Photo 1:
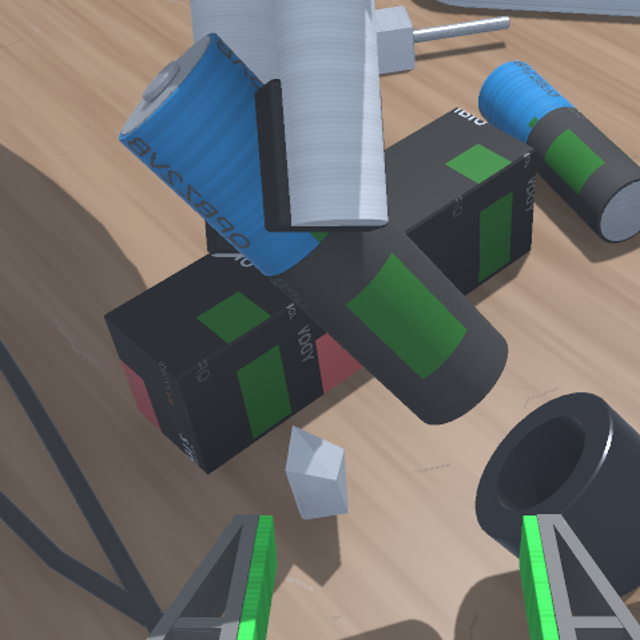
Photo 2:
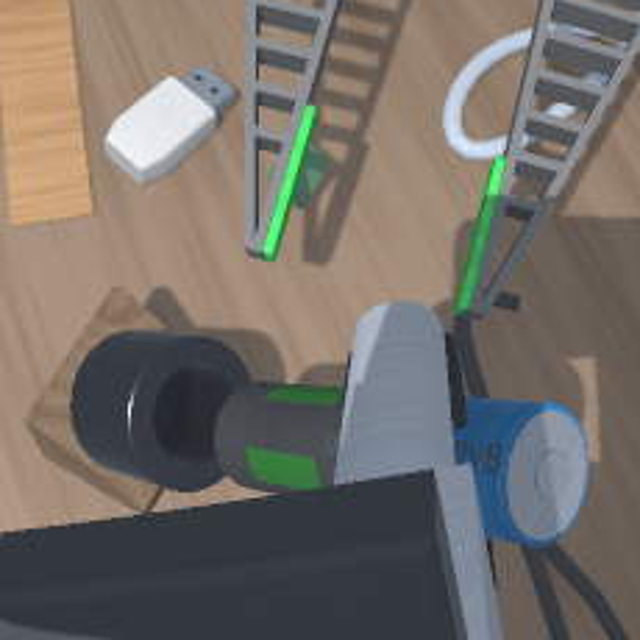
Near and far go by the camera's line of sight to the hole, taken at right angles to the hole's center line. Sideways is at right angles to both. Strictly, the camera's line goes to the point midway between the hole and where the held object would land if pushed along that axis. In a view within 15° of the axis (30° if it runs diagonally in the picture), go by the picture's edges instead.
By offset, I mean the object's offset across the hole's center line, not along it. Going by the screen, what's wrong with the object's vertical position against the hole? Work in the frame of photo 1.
It's high
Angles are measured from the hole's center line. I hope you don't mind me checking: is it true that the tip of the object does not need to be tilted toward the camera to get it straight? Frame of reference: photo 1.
No
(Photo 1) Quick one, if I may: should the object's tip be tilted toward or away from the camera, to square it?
Toward
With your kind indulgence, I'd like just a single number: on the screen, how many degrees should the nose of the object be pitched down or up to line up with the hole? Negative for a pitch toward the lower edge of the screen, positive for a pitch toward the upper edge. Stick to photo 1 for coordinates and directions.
+3°
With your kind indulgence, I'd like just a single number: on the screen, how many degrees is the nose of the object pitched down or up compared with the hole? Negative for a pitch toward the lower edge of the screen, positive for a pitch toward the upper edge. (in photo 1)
-3°
